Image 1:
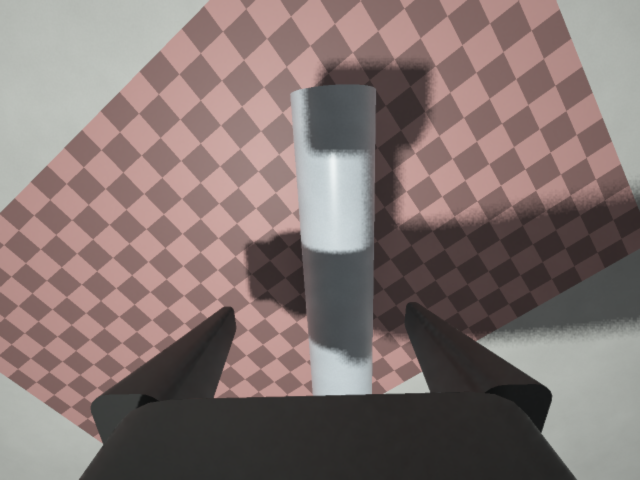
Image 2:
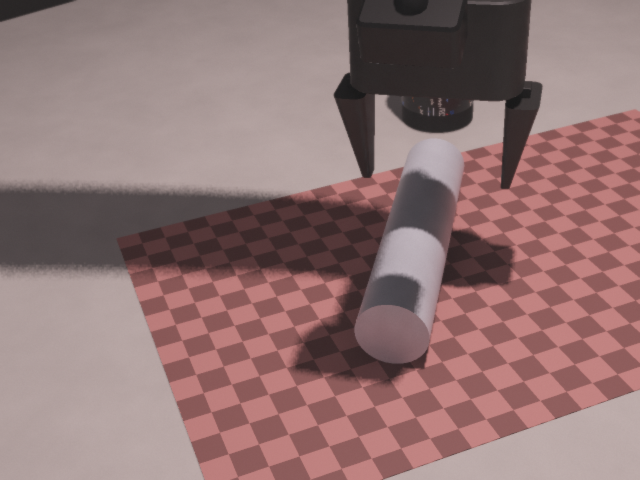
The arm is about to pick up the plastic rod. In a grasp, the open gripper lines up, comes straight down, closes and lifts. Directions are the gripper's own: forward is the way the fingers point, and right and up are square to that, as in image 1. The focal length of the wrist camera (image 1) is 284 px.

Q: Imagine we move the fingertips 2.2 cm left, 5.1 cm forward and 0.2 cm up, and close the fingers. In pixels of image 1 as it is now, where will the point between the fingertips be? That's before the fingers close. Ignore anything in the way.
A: (282, 266)

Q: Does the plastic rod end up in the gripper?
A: No

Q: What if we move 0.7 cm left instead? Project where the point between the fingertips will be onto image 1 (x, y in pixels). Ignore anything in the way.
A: (304, 316)

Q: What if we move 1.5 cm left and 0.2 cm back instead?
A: (287, 320)

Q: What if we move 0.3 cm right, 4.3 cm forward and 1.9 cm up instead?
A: (323, 243)

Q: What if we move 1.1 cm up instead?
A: (319, 295)

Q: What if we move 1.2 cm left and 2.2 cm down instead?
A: (296, 356)
